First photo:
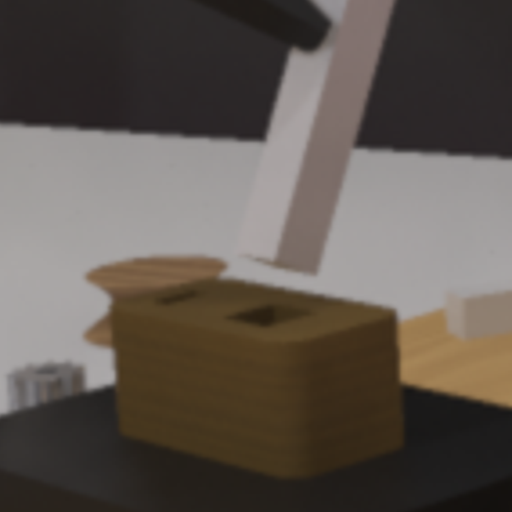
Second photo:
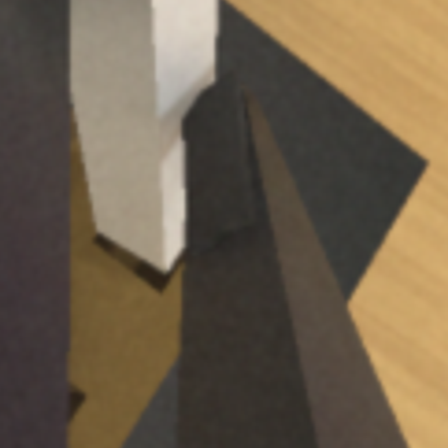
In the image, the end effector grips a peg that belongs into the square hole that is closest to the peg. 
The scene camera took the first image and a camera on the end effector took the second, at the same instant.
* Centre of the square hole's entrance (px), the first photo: [269, 315]
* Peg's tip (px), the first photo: [275, 264]
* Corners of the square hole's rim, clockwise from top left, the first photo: [220, 317], [272, 304], [318, 312], [265, 327]
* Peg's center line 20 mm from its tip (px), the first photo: [304, 160]
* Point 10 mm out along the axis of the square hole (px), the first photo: [265, 262]
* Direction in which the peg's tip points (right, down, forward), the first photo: [-0.27, 0.96, 0.02]
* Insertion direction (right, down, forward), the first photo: [0.08, 0.95, 0.29]
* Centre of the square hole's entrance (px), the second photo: [150, 231]
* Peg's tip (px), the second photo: [153, 218]
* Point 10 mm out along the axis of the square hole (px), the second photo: [174, 226]
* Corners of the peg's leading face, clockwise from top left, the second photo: [140, 166], [209, 206], [166, 272], [96, 230]
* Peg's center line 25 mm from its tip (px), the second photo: [148, 147]
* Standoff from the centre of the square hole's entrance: 9.0 mm
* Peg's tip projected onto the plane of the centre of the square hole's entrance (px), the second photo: [132, 223]
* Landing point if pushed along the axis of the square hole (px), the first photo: [278, 311]
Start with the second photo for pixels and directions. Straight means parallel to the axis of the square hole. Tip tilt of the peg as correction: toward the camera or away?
As correction, the tip should be tilted 16° toward the camera.
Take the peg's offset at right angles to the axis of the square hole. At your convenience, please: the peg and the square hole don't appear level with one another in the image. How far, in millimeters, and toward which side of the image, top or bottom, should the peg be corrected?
Toward the bottom, 1.8 mm
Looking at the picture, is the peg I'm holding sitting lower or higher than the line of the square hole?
higher
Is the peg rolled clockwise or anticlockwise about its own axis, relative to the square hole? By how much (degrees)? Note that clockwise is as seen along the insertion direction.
0 degrees
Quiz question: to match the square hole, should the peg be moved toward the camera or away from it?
Away from it
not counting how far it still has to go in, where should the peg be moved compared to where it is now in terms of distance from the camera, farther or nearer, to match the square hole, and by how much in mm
farther, 2.4 mm
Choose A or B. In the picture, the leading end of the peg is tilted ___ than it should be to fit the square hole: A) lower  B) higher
A
